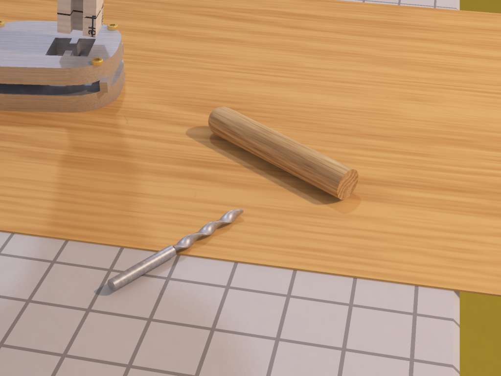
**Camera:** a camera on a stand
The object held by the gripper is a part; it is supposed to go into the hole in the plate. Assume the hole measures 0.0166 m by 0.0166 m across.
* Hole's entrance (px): (71, 46)
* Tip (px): (80, 28)
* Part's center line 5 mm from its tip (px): (80, 15)
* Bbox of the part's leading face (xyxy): [57, 19, 102, 36]
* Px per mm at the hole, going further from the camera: 1.1
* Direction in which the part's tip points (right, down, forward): [-0.12, 0.85, 0.52]
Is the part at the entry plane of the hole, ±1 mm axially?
No
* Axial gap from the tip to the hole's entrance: 8.1 mm
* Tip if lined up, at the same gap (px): (68, 27)
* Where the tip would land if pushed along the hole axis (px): (82, 47)
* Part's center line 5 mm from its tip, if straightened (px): (79, 16)
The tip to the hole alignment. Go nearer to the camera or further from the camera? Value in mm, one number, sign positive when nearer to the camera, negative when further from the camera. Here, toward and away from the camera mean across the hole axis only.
-1.4
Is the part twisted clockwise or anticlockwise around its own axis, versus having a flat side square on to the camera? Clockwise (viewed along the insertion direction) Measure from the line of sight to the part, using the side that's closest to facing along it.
Clockwise
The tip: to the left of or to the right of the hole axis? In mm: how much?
Right, 4.4 mm
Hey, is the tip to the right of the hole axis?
Yes
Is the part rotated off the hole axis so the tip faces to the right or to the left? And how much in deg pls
Left, 7°
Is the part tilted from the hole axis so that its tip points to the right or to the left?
Left
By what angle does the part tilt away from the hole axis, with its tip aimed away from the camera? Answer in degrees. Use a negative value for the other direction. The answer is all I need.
-1
